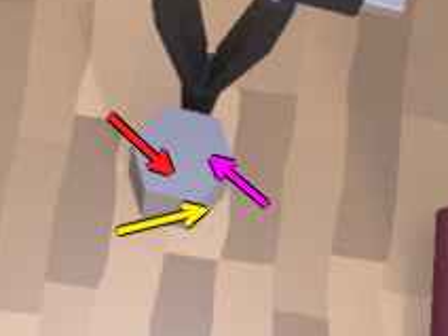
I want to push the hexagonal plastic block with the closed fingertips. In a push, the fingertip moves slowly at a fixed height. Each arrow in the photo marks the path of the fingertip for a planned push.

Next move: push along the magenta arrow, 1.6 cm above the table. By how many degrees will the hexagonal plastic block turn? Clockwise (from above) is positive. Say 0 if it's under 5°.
-24
